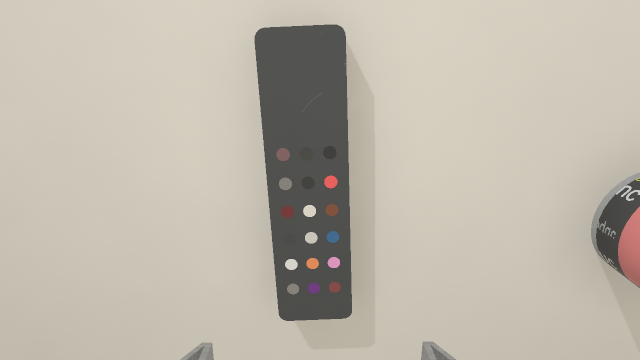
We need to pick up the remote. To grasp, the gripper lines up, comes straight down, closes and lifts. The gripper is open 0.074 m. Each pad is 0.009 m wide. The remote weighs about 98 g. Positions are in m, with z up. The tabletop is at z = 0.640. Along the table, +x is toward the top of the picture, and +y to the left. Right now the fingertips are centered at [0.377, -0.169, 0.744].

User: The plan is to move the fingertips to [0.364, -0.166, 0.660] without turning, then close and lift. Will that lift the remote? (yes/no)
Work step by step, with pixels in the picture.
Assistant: Open fingertips: [245, 263] and [377, 263]
Their height above the table: 0.020 m
Way in: clear.
Between the pads: nothing. They close 0.002 m short of it.
Answer: no
